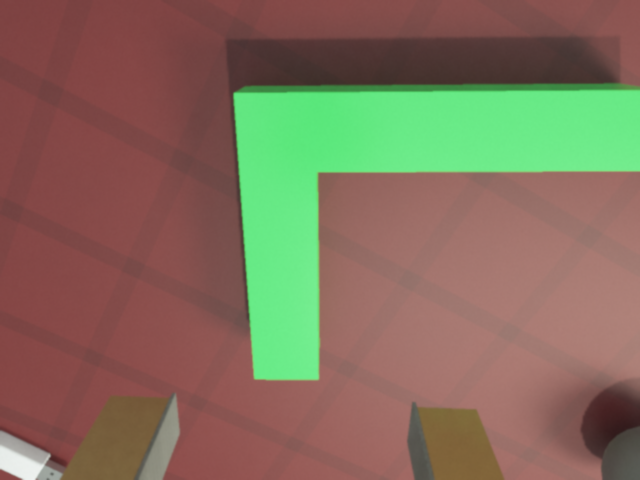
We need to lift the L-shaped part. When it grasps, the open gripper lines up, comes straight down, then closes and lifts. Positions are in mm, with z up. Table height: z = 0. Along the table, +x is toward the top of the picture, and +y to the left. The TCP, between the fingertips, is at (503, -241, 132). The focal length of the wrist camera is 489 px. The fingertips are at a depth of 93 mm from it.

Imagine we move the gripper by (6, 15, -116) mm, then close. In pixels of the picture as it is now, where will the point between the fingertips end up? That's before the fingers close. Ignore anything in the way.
(274, 199)

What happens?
It's held firmly, and lifts cleanly.

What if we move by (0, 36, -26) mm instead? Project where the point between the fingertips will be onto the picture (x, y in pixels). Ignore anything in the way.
(148, 338)
